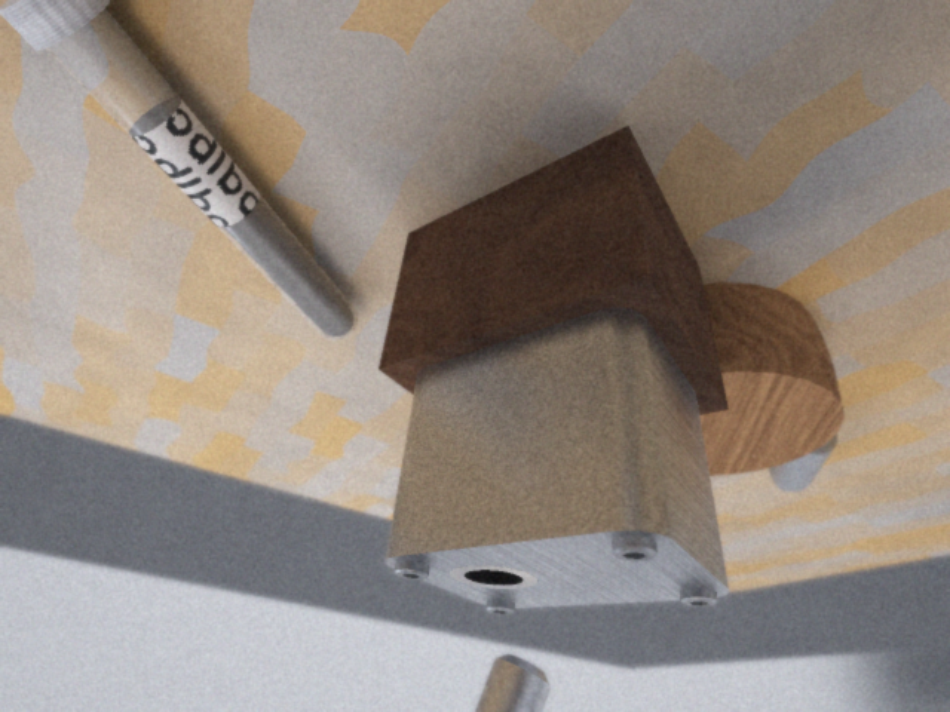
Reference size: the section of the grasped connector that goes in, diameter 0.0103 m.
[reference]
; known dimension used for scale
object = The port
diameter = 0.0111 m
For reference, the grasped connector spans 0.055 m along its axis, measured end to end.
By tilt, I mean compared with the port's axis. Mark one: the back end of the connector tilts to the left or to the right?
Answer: left
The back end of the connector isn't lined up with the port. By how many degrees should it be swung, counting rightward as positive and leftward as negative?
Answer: +19.8°
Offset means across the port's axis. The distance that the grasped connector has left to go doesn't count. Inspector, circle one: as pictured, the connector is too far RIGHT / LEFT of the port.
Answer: Right
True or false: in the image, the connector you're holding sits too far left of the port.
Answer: False
